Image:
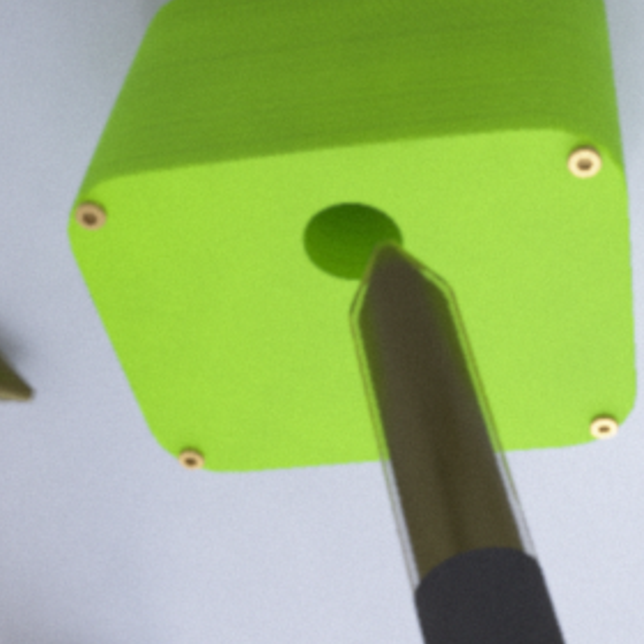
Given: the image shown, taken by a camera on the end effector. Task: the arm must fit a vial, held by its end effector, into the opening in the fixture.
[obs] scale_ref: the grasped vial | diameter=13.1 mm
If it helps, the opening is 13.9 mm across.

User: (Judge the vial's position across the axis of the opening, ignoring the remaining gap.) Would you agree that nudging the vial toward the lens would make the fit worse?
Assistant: Yes
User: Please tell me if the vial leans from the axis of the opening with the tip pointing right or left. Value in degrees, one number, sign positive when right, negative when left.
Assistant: -13
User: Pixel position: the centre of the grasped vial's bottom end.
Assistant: (386, 249)
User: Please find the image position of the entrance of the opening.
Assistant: (352, 242)
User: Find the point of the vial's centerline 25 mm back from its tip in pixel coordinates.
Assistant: (423, 388)
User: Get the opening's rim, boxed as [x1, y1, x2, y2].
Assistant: [302, 202, 403, 280]
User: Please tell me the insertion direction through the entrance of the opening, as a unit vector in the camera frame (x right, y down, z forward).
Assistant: [-0.03, -0.79, 0.62]
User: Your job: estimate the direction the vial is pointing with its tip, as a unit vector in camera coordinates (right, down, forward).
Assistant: [-0.26, -0.77, 0.58]
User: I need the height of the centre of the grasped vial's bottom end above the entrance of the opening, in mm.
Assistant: 11.2
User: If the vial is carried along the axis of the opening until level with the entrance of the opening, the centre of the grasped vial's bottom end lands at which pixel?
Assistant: (392, 196)
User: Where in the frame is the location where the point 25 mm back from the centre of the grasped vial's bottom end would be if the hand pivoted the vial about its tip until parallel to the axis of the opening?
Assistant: (372, 391)
